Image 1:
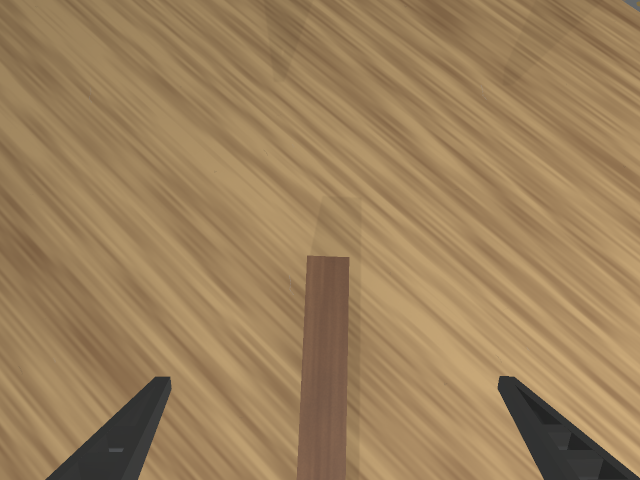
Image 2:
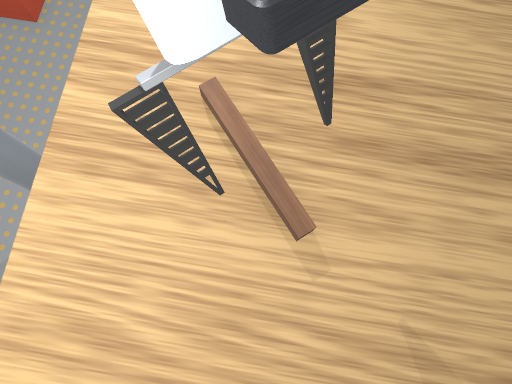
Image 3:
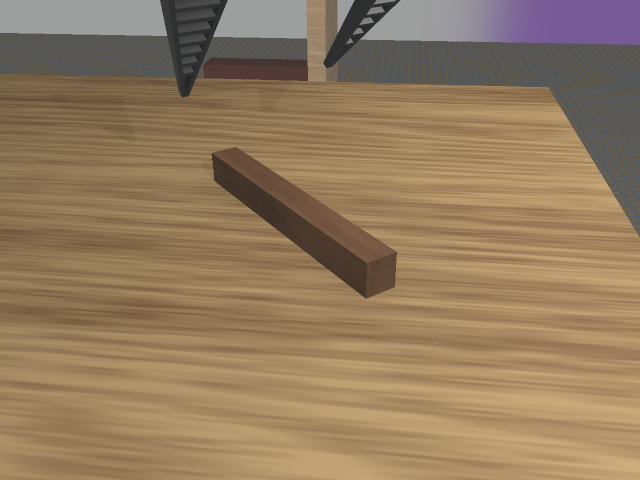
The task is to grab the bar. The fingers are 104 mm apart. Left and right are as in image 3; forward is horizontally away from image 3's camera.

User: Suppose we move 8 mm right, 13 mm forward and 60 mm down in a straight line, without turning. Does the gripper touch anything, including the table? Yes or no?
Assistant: No
